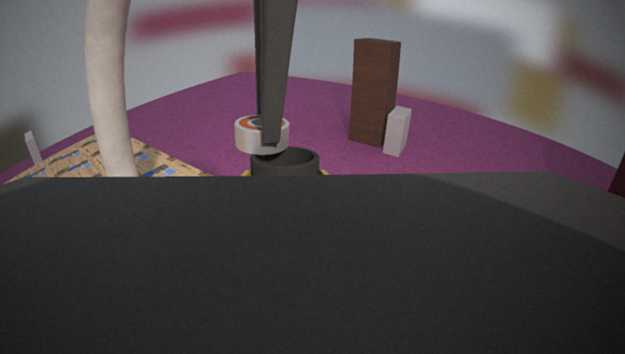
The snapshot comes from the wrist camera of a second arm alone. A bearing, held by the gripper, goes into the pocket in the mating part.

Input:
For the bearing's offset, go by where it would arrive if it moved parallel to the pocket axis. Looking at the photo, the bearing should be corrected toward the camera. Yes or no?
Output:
Yes

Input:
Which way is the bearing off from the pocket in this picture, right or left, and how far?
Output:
Left, 13.2 mm

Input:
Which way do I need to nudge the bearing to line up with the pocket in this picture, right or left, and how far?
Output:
Right, 13.2 mm

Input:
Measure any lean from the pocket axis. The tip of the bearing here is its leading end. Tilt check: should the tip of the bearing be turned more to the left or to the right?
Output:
right

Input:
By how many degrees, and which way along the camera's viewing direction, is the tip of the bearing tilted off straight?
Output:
8° away from the camera

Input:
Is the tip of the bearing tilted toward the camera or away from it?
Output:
away
